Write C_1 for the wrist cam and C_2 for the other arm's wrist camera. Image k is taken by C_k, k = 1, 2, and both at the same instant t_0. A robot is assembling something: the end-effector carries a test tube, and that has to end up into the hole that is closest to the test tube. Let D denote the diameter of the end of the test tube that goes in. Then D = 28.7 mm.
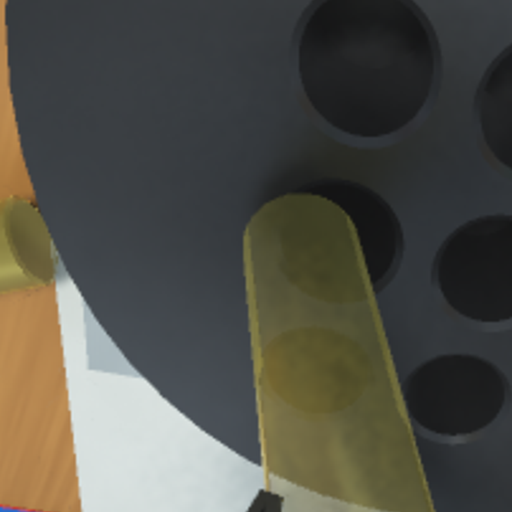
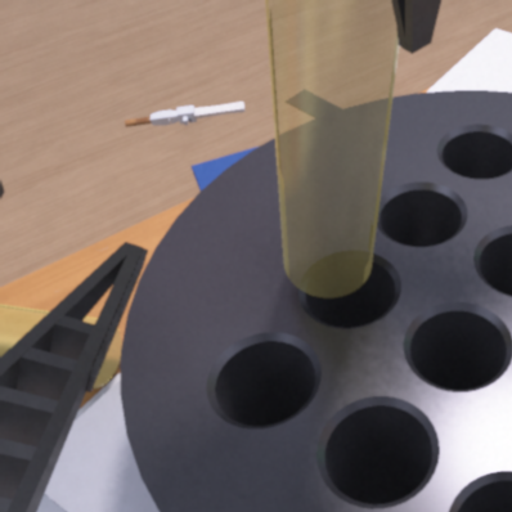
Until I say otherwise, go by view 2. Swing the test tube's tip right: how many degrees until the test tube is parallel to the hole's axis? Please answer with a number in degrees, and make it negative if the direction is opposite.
6.7
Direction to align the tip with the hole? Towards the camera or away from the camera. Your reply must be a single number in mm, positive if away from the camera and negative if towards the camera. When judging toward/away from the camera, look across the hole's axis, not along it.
-6.9
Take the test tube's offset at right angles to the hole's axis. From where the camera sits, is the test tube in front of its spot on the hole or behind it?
behind
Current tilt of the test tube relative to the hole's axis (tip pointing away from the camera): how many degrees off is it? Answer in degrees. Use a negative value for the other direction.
8.9
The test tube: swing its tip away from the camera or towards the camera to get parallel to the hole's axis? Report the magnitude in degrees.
towards, 8.9°
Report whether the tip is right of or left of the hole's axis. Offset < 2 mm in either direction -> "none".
left
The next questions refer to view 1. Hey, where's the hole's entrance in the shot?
(337, 244)
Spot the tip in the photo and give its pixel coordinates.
(301, 246)
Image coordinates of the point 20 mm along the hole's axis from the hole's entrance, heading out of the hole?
(332, 283)
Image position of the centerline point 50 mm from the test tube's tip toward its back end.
(324, 370)
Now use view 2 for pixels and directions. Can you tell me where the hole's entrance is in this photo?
(350, 287)
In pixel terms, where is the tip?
(328, 262)
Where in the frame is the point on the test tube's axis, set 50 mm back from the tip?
(331, 156)
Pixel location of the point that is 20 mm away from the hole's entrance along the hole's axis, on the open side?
(344, 246)
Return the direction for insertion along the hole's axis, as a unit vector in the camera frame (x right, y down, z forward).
[0.02, 0.62, 0.78]
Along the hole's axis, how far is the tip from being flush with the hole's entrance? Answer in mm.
6.4 mm
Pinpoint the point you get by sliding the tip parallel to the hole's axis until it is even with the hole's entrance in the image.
(330, 275)
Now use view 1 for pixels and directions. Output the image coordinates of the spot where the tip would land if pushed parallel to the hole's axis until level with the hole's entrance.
(303, 234)
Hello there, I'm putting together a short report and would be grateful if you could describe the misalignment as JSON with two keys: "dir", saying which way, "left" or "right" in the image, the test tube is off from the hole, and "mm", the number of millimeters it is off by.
{"dir": "left", "mm": 9.0}
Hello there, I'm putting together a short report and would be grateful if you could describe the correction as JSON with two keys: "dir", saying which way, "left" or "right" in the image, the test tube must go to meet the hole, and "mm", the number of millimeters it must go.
{"dir": "right", "mm": 9.0}
